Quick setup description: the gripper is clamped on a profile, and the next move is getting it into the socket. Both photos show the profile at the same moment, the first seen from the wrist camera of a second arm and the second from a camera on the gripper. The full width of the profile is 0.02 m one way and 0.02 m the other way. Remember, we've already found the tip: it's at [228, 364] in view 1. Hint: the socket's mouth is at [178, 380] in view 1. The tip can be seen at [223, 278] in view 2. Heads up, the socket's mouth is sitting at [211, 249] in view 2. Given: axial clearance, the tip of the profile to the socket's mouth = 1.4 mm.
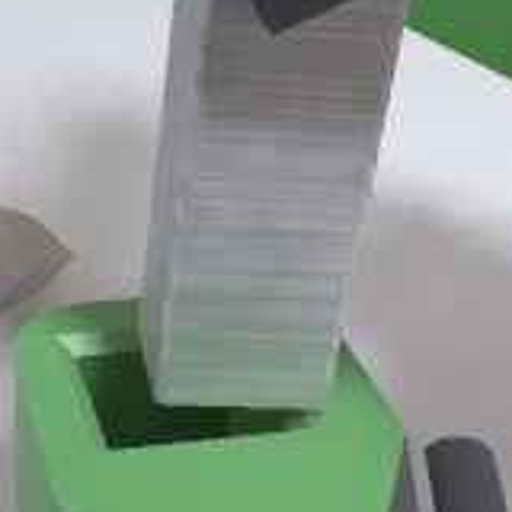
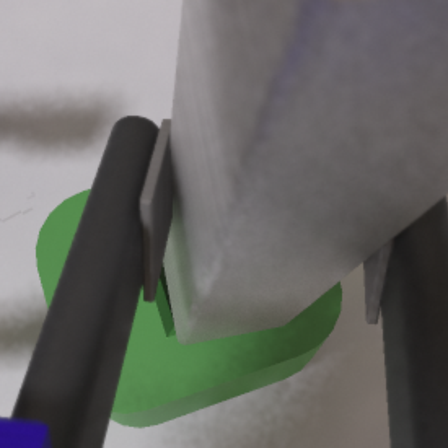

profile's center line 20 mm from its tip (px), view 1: [252, 205]
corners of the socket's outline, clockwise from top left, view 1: [74, 342], [237, 328], [290, 420], [110, 439]
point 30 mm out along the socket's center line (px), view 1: [194, 139]
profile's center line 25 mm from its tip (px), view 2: [239, 248]
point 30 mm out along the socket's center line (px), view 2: [212, 195]
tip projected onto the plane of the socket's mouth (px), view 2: [223, 280]
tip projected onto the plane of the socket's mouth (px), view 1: [227, 374]
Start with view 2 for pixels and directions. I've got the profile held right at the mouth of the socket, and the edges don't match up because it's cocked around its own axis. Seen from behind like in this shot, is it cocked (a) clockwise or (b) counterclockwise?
a
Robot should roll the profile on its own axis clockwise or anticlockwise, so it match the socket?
anticlockwise
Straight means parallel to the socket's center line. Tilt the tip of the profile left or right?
Right
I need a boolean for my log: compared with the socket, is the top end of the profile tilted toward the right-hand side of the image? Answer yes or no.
yes
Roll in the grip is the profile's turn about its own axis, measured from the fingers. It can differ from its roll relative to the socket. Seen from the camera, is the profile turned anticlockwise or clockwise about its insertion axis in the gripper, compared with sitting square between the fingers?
Anticlockwise
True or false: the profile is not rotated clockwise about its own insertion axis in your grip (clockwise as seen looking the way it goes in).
True
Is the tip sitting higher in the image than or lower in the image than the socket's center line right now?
lower
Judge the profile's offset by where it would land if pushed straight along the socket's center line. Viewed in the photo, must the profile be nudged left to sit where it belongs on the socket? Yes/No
Yes
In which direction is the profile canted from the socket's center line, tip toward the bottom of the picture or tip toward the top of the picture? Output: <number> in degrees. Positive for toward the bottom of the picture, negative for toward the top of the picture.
-3
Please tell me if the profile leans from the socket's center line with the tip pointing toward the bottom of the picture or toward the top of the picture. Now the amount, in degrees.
up, 3°
